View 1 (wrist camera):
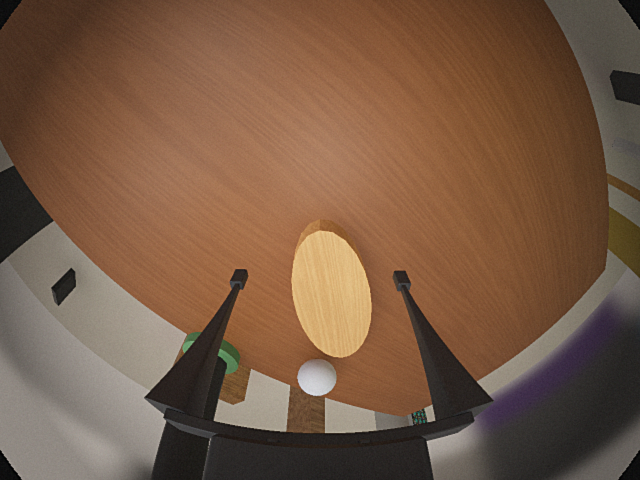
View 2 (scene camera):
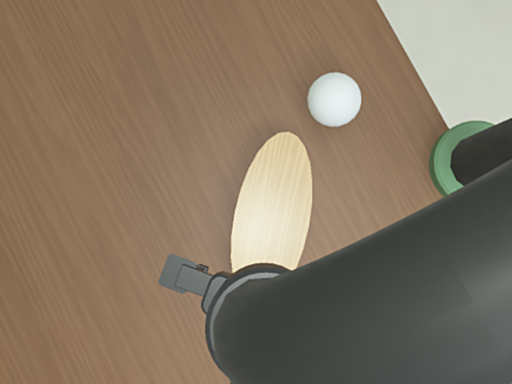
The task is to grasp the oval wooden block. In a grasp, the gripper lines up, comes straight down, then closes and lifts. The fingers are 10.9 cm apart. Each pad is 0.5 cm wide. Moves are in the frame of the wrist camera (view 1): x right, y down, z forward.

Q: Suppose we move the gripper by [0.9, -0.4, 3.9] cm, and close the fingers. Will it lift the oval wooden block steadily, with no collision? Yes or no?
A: Yes

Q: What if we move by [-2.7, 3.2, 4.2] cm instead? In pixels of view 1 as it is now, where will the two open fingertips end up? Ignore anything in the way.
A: [235, 298] and [349, 302]

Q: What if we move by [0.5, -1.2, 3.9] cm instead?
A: [265, 254] and [385, 255]
